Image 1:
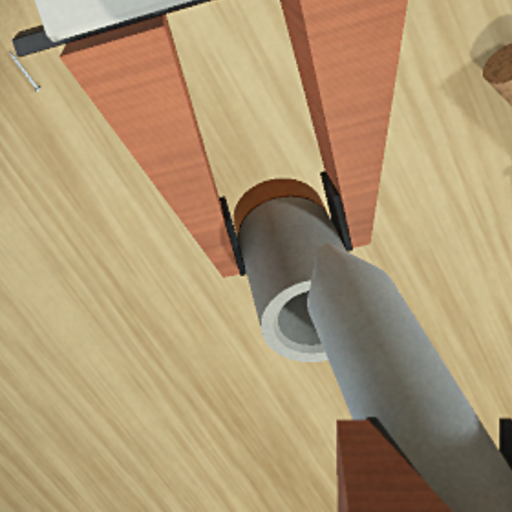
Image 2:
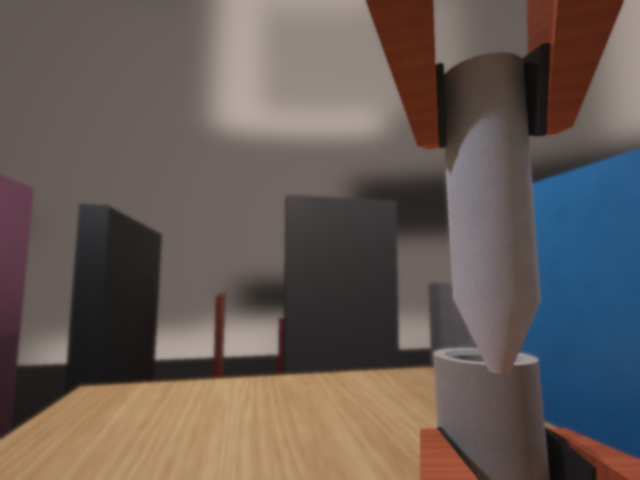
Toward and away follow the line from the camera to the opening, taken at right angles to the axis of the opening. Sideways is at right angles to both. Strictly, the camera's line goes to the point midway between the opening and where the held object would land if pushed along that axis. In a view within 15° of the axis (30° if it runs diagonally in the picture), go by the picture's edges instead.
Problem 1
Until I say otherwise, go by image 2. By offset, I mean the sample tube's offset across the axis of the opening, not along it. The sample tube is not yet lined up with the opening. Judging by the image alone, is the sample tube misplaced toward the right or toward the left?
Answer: Toward the right

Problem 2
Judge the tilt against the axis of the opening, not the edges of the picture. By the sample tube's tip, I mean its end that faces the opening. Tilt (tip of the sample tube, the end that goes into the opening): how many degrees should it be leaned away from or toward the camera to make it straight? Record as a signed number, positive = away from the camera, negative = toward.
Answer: -5°

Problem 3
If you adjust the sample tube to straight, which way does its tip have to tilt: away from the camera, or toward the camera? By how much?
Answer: Toward the camera, 5 degrees

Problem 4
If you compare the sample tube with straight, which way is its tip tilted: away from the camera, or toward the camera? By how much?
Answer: Away from the camera, 5 degrees

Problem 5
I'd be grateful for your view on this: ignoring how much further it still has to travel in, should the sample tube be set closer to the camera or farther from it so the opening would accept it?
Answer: farther
